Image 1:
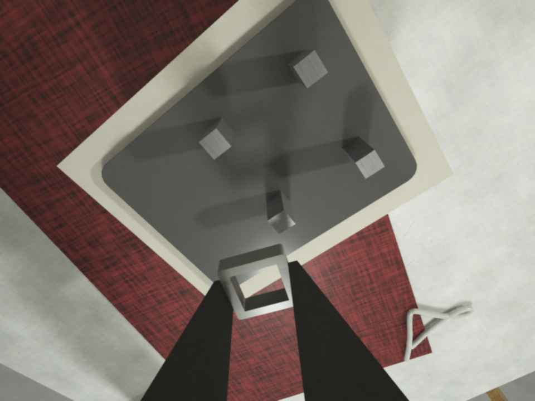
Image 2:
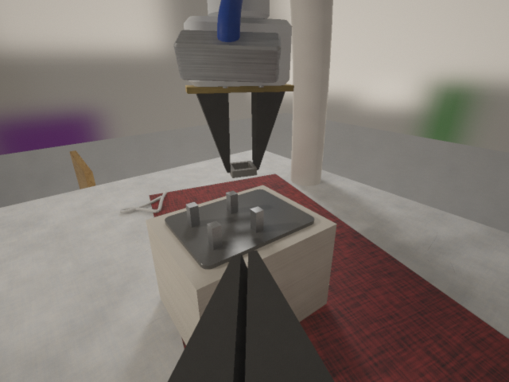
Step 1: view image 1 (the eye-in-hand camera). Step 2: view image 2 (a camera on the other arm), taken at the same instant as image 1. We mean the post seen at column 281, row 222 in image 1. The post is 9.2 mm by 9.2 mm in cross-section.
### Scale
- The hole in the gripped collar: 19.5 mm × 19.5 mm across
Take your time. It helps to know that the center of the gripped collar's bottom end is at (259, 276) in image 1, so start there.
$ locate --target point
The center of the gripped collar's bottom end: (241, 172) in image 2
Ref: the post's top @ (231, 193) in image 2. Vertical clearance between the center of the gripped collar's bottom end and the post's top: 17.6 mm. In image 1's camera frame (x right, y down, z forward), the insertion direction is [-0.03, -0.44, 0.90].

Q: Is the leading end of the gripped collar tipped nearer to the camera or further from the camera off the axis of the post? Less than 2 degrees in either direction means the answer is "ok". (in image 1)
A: ok
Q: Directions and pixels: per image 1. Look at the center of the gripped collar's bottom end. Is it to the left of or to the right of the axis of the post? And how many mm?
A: 11 mm left
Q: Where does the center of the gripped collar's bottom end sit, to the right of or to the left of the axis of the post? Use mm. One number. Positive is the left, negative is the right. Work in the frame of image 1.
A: 11
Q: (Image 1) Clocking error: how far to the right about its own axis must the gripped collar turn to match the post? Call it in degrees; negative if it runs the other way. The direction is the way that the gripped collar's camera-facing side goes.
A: -20
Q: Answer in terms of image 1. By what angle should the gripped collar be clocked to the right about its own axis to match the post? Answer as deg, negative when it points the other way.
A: -20
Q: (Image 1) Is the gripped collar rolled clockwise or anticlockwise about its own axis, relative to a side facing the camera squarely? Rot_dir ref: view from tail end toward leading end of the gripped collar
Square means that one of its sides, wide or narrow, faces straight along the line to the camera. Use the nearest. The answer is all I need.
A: anticlockwise
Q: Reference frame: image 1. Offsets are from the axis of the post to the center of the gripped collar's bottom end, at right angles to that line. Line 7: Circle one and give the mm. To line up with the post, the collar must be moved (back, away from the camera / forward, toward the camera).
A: Forward, toward the camera, 15 mm
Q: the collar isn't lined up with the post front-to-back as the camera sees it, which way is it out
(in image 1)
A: back, away from the camera
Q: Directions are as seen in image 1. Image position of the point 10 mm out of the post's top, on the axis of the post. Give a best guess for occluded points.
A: (283, 234)
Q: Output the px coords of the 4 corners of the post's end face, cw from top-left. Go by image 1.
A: (267, 220), (283, 210), (295, 223), (279, 234)
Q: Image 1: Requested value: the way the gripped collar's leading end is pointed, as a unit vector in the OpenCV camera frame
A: [-0.05, -0.44, 0.90]
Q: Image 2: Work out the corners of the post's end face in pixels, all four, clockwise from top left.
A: (225, 192), (233, 190), (237, 193), (230, 195)
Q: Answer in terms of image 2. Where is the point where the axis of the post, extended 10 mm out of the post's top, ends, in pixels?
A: (231, 184)
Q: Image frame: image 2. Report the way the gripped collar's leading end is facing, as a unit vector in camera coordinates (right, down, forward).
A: [0.02, 0.91, 0.41]
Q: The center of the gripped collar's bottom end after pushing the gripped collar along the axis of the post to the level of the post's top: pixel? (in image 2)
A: (242, 187)
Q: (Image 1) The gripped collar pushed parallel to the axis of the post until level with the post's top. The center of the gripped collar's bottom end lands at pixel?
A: (259, 251)
